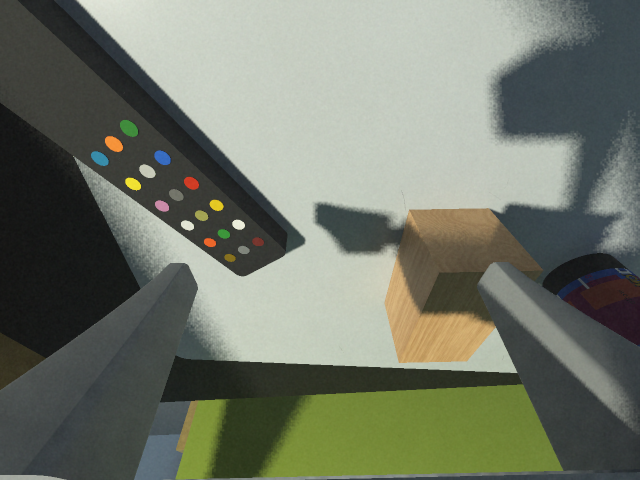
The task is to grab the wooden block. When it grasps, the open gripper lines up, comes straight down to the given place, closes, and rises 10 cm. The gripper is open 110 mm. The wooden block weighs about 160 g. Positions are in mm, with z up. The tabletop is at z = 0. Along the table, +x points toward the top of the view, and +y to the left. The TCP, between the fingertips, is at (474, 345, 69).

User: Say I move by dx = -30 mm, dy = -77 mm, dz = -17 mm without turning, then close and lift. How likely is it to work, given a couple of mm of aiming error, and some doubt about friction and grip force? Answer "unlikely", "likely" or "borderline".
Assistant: borderline
